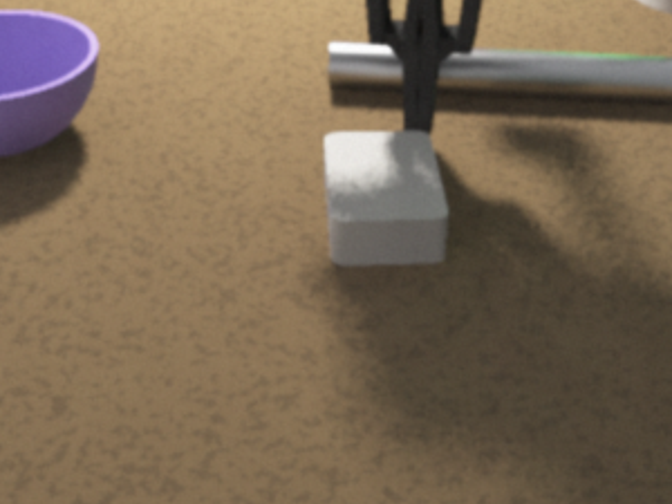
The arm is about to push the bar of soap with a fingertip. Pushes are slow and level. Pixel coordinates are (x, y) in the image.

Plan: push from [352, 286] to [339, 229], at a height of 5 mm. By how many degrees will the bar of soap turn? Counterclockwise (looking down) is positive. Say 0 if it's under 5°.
-20
